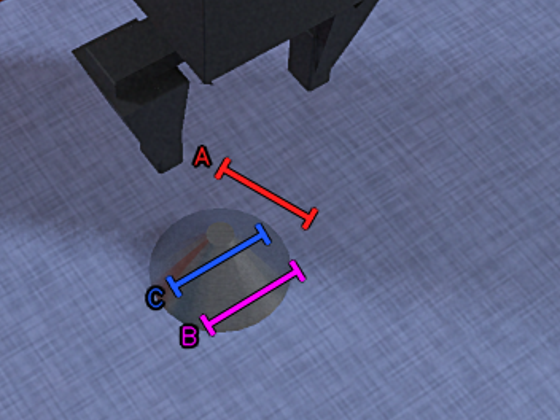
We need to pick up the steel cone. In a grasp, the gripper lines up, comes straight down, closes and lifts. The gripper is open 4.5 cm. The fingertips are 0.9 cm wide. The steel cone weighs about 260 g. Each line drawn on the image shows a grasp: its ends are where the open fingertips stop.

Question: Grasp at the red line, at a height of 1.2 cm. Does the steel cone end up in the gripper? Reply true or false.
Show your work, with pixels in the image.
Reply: Open fingertips: [222, 168] and [309, 218]
Way in: clear.
Between the pads: nothing. They close 1.2 cm to the side of it.
Answer: false
